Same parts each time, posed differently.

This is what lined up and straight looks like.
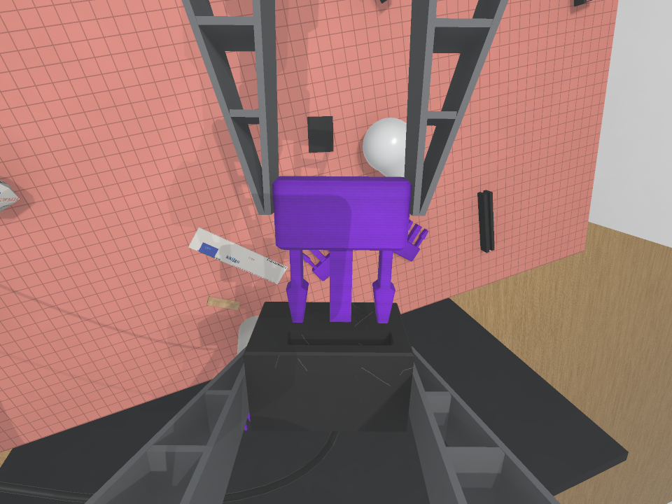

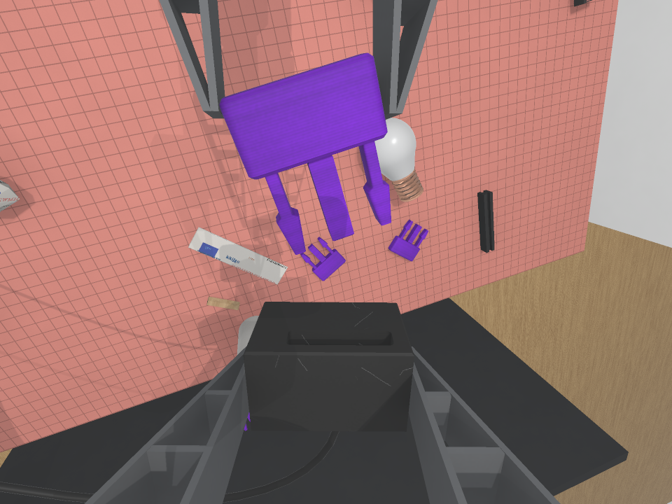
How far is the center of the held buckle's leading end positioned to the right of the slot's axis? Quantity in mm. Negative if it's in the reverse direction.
0.1
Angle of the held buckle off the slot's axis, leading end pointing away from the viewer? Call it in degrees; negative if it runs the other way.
11
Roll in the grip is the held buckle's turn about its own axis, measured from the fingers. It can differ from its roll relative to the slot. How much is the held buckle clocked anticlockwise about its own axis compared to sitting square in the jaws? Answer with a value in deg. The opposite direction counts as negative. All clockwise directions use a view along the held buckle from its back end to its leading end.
1
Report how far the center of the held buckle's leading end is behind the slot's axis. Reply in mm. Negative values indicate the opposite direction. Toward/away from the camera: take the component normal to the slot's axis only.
2.6
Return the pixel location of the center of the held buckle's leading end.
[341, 234]
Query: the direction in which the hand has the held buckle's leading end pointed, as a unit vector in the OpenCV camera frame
[0.26, 0.83, 0.50]

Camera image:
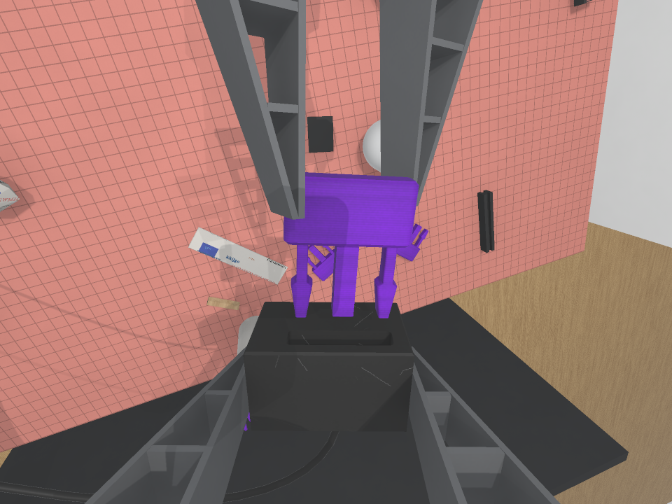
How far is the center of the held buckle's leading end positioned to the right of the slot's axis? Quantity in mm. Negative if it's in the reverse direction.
0.5
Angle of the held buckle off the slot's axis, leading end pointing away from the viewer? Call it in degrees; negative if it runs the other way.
0
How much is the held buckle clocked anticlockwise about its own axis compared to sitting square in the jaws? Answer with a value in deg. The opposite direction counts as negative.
-28
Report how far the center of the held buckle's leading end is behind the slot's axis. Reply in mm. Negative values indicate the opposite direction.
2.4
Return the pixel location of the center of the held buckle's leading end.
[341, 312]
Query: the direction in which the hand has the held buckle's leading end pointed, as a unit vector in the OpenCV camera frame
[-0.06, 0.93, 0.35]

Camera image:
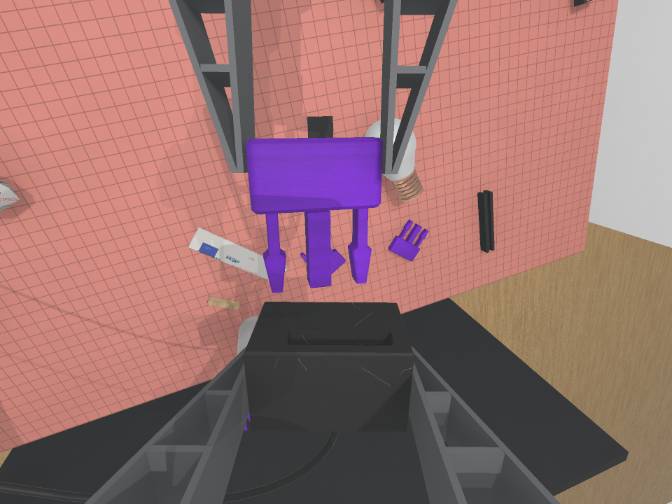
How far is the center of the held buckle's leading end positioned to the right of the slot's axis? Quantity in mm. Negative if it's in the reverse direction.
-6.2
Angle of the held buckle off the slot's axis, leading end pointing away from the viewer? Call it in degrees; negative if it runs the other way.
-1
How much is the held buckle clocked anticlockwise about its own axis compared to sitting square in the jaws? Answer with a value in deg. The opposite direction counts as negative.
14
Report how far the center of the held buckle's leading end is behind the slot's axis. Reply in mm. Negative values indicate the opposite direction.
3.2
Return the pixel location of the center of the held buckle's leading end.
[319, 283]
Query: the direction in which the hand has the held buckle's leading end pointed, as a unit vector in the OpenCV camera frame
[0.01, 0.94, 0.33]

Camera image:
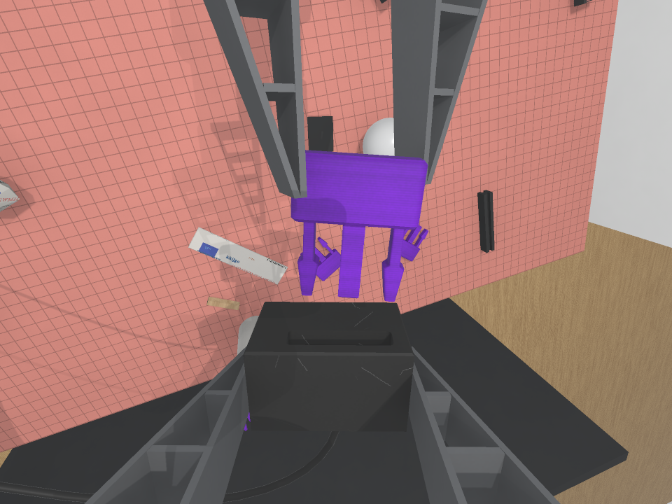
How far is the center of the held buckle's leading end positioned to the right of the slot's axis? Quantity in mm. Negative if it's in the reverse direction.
2.2
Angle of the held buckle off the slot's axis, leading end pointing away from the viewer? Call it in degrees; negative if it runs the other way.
0
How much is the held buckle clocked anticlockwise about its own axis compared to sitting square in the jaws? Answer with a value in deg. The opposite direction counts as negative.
-27
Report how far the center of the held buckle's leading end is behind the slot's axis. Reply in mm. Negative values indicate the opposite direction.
4.5
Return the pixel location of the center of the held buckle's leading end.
[348, 293]
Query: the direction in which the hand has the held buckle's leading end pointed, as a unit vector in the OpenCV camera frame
[-0.06, 0.93, 0.36]

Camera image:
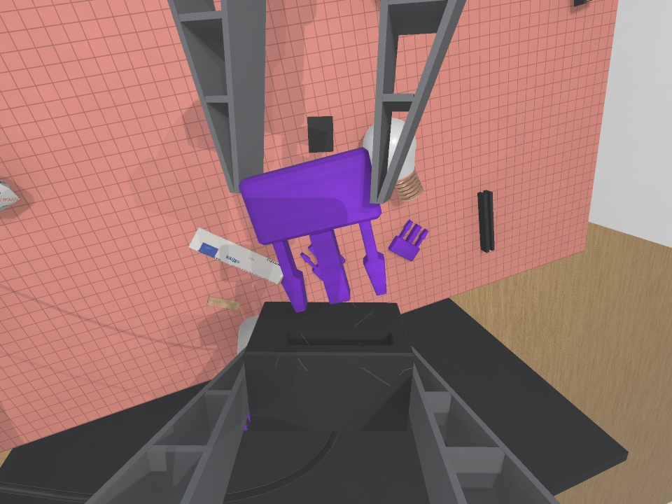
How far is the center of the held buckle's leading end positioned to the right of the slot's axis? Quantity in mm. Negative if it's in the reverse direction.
0.1
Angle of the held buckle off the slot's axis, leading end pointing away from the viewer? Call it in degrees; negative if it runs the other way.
0
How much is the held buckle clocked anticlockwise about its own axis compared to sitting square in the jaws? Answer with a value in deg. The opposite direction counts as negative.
15
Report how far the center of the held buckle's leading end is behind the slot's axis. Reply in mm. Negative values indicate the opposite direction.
3.4
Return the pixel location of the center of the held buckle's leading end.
[340, 298]
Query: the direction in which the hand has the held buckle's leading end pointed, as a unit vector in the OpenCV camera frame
[0.25, 0.91, 0.33]

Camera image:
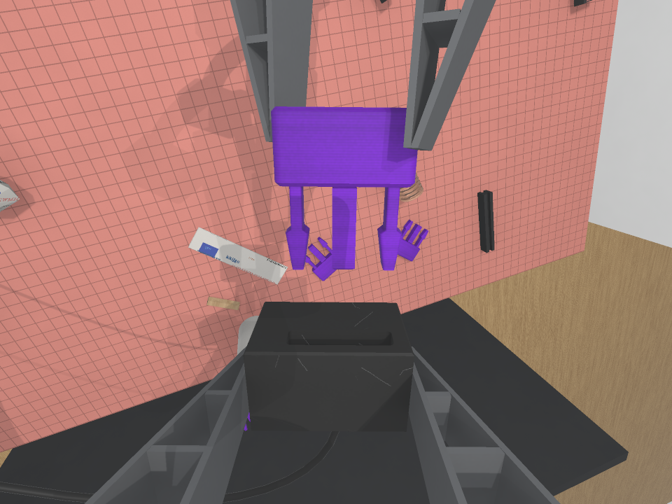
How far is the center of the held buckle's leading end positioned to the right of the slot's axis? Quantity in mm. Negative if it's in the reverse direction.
0.6
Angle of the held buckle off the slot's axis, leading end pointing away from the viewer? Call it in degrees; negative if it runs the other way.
0
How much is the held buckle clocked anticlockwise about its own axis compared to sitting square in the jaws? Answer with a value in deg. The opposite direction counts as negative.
28
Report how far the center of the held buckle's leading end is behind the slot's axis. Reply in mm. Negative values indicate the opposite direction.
0.0
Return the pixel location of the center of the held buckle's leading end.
[343, 265]
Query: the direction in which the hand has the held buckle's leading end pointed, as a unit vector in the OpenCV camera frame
[-0.01, 0.94, 0.35]

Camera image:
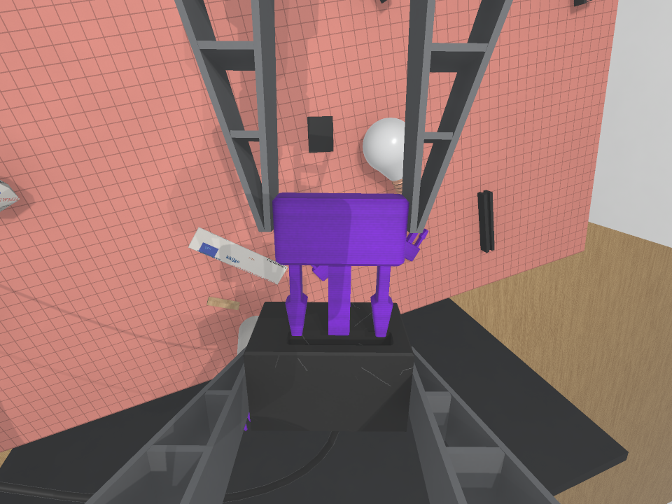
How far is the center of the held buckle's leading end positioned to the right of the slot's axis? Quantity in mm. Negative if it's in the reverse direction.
-0.4
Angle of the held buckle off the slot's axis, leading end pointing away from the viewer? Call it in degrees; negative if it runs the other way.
0
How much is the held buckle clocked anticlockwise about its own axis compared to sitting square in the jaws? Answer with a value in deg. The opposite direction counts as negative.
0
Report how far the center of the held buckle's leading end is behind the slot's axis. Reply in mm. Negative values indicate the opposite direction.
-0.2
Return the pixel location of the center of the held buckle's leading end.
[338, 330]
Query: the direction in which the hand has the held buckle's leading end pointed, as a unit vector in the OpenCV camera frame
[-0.01, 0.94, 0.34]
